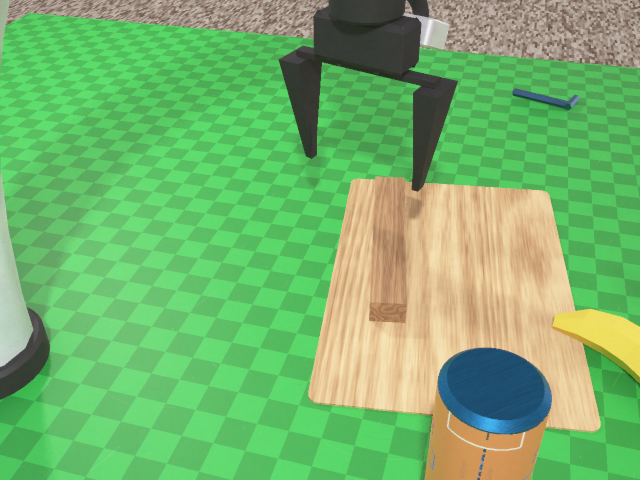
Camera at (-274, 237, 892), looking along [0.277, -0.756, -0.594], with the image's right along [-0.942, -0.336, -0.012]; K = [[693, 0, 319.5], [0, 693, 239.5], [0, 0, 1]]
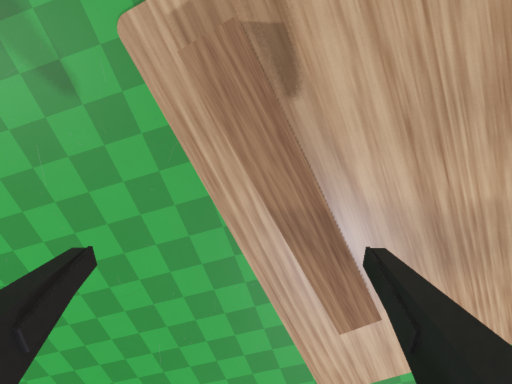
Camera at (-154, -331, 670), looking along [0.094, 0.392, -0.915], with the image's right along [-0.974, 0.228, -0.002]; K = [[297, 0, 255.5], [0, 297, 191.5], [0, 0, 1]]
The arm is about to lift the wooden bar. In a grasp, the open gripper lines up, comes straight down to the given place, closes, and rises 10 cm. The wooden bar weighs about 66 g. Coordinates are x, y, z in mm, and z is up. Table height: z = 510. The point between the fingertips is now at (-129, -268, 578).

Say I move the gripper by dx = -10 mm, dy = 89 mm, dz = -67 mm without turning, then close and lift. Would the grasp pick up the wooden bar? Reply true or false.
false

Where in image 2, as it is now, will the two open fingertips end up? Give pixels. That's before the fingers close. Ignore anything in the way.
(213, 299) and (357, 299)

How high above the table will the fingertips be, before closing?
1 mm

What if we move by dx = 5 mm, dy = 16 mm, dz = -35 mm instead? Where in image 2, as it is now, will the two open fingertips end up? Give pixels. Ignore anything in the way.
(134, 241) and (332, 241)

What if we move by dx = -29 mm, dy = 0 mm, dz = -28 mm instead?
(186, 206) and (409, 206)

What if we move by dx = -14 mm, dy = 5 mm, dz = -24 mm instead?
(155, 226) and (377, 227)
